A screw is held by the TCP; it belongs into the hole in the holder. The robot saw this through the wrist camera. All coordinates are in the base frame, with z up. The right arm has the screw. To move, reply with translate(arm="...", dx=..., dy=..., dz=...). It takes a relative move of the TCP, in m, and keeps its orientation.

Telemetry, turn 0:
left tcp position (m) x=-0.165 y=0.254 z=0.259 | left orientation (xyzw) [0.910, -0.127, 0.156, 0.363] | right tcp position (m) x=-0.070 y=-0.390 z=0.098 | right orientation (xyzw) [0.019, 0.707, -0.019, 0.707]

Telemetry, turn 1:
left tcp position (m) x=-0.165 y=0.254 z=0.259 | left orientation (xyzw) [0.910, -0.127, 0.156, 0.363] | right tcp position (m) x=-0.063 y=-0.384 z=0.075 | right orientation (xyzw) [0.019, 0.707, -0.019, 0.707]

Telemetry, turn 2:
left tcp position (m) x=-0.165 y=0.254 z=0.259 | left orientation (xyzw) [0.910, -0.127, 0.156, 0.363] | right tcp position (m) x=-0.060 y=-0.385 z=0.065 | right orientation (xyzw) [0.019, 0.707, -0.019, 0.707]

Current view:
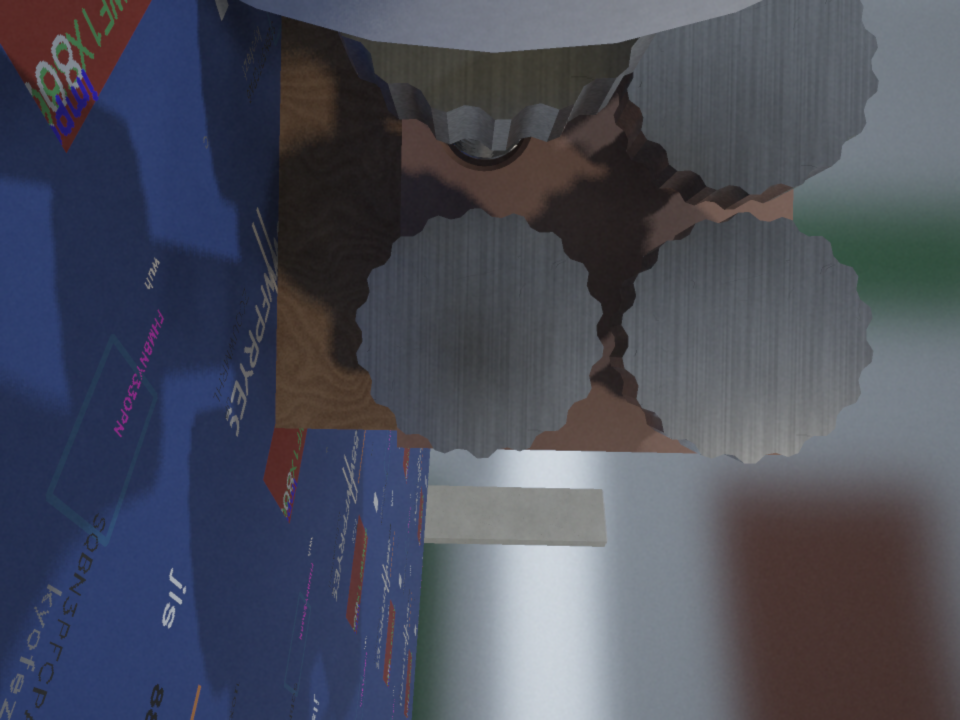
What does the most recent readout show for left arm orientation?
[0.910, -0.127, 0.156, 0.363]
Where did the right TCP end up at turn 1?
x=-0.063 y=-0.384 z=0.075
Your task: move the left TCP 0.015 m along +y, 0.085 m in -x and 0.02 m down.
translate(arm="left", dx=-0.085, dy=0.015, dz=-0.020)
